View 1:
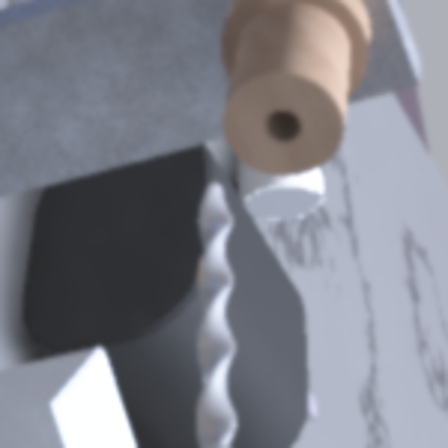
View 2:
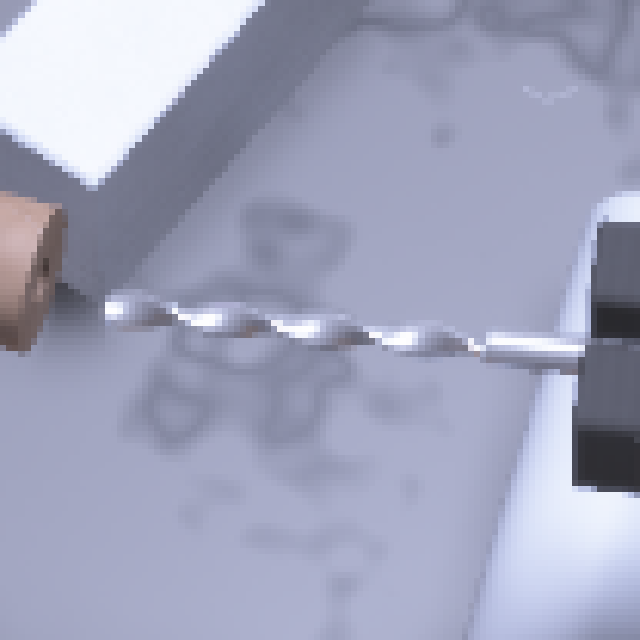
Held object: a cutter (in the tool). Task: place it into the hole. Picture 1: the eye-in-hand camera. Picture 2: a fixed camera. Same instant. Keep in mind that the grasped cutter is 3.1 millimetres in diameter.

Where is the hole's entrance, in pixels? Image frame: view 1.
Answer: (283, 126)
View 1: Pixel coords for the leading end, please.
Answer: (215, 195)
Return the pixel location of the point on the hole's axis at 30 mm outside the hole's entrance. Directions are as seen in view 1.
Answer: (252, 334)
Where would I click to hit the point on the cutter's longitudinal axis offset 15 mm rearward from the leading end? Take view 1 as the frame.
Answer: (216, 308)
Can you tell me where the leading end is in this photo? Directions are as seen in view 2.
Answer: (107, 307)
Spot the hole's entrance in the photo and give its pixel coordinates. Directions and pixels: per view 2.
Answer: (42, 280)
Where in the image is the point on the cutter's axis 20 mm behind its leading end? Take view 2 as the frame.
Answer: (353, 332)
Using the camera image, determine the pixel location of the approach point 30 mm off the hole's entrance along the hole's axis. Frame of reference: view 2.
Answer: (412, 377)
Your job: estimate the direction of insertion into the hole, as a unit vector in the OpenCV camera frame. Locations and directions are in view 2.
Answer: [-0.96, -0.25, 0.10]
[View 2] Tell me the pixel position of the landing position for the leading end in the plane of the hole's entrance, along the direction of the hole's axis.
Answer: (59, 295)
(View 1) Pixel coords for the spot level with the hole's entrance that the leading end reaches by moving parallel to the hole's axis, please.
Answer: (220, 171)
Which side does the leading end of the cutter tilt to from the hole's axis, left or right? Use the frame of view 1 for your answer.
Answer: left
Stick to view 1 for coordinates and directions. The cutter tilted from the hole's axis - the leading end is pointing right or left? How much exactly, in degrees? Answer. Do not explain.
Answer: 7.8 degrees left
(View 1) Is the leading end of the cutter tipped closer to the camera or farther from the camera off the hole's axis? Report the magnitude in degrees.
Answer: 4.1 degrees closer
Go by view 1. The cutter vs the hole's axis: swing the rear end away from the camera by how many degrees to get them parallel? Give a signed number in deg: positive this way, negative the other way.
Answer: -4.1
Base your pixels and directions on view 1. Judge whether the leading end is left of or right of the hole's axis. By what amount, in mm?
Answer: 5 mm left
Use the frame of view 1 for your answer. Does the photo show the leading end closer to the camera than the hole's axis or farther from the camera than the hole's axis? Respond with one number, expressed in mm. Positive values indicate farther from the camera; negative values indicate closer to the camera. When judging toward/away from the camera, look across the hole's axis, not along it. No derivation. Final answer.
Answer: 7
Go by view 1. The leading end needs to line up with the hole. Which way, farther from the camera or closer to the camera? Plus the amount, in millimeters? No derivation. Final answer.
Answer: 7 mm closer
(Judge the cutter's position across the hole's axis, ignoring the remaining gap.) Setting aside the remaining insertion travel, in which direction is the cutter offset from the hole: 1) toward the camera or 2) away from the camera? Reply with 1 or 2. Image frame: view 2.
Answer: 2
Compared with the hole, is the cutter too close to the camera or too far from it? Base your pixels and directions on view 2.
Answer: Too far
